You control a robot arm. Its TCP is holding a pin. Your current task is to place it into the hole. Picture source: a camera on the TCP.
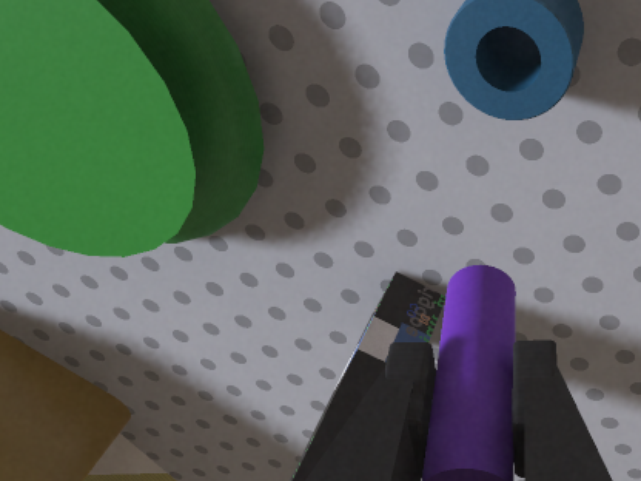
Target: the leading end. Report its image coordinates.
(481, 291)

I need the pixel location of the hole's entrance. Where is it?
(508, 60)

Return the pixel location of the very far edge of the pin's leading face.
(471, 314)

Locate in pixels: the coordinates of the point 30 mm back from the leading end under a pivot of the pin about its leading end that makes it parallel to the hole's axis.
(437, 423)

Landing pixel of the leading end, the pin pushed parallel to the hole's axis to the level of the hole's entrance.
(518, 179)

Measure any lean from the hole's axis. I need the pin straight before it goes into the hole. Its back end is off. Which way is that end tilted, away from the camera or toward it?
Toward the camera.

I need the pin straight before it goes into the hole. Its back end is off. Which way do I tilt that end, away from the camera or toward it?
Away from the camera.

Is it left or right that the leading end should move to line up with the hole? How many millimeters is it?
left, 11.1 mm

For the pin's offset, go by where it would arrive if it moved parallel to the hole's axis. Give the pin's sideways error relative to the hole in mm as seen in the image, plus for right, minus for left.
+11.1 mm

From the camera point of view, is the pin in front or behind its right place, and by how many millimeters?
Behind, 25.2 mm

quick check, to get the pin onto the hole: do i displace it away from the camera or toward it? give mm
toward the camera, 25.2 mm

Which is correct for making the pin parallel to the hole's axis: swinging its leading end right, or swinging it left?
right

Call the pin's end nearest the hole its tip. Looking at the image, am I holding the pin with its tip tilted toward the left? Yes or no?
Yes
